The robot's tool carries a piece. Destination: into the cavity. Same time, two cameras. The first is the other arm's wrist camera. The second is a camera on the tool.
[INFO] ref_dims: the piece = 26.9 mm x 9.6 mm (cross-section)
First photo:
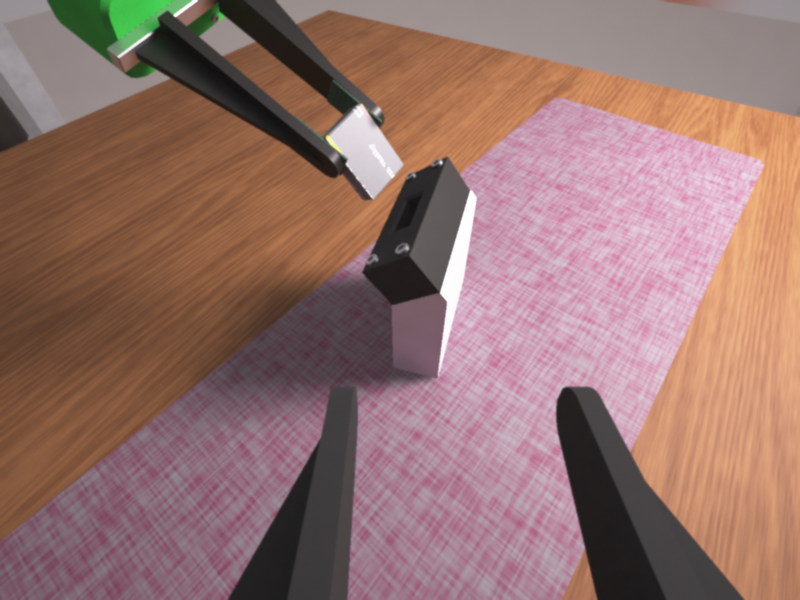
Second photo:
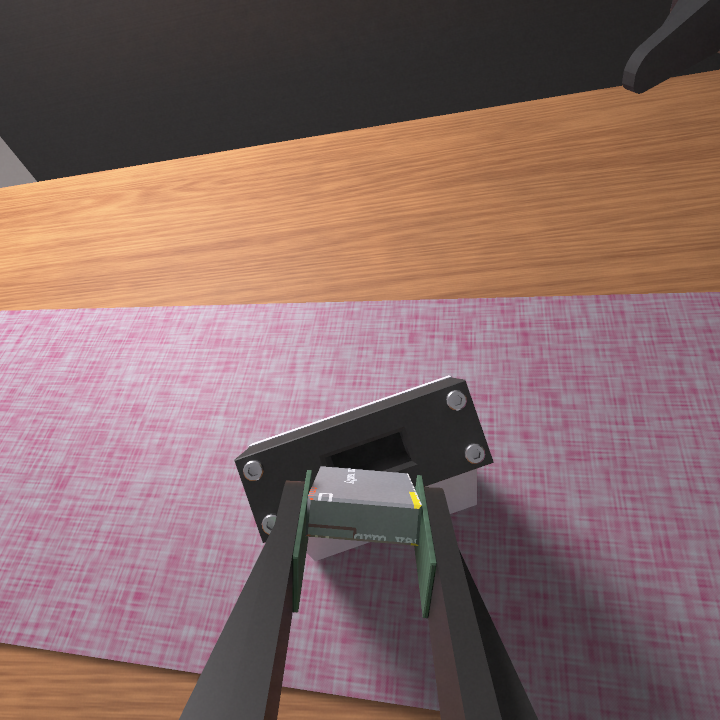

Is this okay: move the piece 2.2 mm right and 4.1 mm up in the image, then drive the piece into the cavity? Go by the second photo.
No. Twist the piece 23.7 deg counterclockwise, as seen from its back end. Then make that move, and guide it straight in.

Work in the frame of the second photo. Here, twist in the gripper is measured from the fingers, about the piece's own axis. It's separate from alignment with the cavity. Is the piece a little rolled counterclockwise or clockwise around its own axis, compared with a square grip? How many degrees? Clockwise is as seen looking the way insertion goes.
Clockwise, 1.8 deg

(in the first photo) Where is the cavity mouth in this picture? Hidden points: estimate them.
(407, 211)

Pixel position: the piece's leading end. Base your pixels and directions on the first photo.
(384, 183)

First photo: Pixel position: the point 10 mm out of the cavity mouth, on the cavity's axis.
(396, 197)

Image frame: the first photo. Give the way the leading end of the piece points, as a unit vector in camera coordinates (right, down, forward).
[0.56, 0.66, 0.50]

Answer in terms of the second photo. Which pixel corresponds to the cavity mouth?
(368, 460)

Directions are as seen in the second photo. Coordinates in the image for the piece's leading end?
(363, 484)

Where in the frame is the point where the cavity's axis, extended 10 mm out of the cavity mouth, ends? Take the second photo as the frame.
(369, 466)

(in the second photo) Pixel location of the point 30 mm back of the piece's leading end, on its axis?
(363, 512)

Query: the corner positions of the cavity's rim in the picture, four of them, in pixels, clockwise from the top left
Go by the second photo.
(324, 458), (401, 431), (412, 461), (334, 488)

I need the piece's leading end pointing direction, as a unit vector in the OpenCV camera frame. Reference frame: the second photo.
[0.01, 0.02, 1.00]

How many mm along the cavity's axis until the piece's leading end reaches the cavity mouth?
18.3 mm

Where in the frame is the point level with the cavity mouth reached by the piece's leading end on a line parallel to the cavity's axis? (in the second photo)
(362, 472)

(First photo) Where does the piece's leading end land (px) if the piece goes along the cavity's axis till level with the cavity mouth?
(404, 209)
